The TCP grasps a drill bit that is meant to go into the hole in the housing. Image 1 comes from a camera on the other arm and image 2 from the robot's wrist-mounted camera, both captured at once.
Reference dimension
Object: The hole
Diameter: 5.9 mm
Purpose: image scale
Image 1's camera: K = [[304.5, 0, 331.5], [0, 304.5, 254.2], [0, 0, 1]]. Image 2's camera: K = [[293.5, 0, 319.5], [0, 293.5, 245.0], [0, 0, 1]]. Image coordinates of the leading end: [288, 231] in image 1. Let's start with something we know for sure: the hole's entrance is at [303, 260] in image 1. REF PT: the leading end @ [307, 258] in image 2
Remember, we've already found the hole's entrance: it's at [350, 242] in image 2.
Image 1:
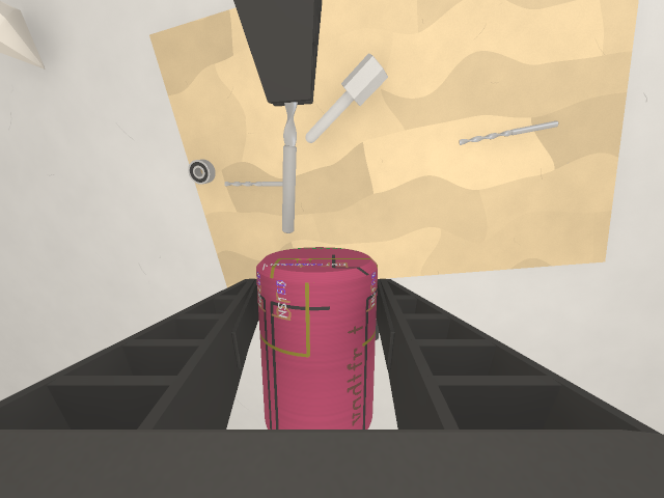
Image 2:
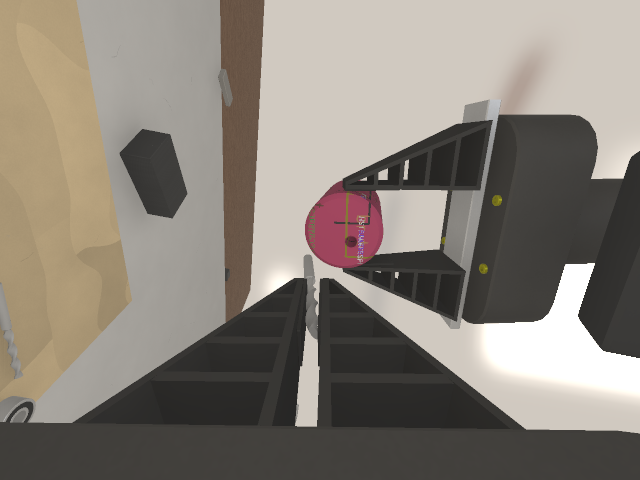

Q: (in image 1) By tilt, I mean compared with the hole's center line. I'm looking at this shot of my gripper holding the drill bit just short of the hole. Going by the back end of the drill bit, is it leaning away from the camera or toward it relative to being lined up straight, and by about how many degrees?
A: Toward the camera, 14°
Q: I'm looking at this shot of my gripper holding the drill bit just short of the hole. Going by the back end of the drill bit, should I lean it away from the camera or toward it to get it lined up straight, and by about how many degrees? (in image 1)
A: Away from the camera, 14°
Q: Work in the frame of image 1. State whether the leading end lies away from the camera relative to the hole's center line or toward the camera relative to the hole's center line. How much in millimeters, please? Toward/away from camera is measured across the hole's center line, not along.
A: away, 21 mm
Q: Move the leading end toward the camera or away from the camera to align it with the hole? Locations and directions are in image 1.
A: toward
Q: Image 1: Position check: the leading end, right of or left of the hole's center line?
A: left
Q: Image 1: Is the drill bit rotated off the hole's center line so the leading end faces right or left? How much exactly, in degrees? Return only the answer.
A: left, 3°
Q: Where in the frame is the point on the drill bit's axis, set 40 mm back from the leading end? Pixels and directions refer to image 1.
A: [290, 114]
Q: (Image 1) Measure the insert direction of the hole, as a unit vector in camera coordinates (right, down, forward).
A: [0.00, 0.98, 0.22]
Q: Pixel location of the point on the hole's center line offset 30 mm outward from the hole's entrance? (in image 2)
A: [345, 266]
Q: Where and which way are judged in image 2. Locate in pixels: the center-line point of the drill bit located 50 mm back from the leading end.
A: [311, 303]
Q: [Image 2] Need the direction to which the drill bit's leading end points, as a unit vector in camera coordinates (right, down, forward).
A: [-0.06, -0.26, 0.96]
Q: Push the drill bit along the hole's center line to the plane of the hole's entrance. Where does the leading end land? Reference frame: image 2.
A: [310, 253]
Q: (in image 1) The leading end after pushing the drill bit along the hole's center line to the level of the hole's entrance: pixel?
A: [288, 247]
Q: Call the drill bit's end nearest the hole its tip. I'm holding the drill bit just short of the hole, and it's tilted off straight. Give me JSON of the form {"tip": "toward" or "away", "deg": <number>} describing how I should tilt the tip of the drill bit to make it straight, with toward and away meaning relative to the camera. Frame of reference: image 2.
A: {"tip": "toward", "deg": 9}
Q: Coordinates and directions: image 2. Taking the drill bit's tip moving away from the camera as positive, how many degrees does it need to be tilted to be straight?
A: -9°
